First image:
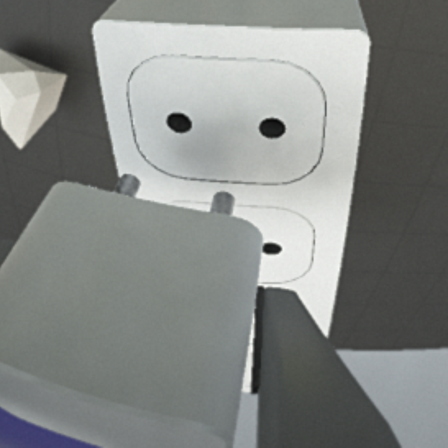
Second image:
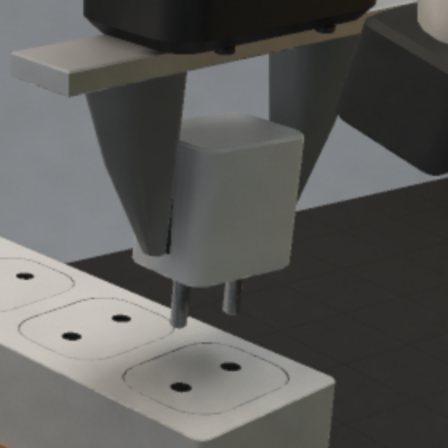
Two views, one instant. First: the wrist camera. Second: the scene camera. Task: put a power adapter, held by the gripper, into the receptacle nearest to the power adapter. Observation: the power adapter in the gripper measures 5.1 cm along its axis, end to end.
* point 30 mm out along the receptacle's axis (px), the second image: (214, 266)

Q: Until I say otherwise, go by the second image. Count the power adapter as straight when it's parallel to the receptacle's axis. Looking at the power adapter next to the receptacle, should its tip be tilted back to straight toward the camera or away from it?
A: Its tip should be tilted back away from the camera.

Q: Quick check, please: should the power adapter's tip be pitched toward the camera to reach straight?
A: No
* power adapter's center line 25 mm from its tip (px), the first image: (140, 289)
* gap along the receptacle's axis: 10.5 mm

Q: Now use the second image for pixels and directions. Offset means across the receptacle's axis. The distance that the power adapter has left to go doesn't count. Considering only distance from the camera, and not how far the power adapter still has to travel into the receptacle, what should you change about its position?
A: Move it closer to the camera

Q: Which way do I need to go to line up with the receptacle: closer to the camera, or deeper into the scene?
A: Closer to the camera.

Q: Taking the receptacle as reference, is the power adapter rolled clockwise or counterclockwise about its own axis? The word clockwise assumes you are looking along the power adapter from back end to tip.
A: clockwise

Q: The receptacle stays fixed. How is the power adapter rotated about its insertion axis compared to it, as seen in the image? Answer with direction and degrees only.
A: clockwise 4.5 degrees
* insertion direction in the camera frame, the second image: [-0.03, 0.95, 0.31]

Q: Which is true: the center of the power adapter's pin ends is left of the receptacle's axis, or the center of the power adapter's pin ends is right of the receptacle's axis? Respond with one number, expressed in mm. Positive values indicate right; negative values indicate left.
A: -1.5
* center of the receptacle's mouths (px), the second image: (206, 376)
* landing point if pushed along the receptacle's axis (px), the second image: (202, 356)
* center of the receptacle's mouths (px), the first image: (225, 126)
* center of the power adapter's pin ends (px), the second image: (204, 319)
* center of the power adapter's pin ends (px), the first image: (177, 189)
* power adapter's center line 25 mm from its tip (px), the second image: (214, 227)
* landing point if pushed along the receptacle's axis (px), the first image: (187, 156)
